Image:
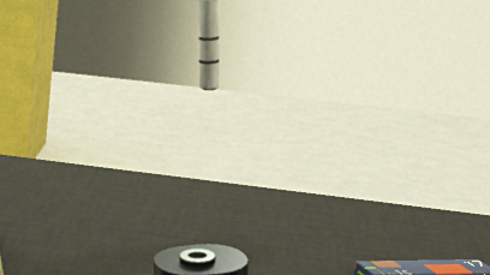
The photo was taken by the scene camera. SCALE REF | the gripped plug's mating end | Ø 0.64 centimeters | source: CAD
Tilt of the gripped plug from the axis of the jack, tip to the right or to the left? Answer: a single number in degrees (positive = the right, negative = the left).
+0.5
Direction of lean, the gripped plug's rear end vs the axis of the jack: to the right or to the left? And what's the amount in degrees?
left, 0.5°
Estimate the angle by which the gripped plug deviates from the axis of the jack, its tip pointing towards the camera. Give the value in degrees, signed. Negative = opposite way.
-0.1
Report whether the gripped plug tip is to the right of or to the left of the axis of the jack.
right
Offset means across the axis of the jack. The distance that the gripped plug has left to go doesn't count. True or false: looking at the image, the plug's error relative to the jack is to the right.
True
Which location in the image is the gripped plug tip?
(209, 89)
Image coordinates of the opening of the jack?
(197, 255)
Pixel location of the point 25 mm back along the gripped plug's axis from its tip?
(208, 12)
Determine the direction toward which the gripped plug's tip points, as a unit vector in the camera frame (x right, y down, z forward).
[0.08, 0.94, 0.32]
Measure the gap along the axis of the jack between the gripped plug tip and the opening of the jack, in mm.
58 mm
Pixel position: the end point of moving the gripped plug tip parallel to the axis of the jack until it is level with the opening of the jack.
(209, 255)
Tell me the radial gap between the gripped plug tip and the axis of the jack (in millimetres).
4 mm
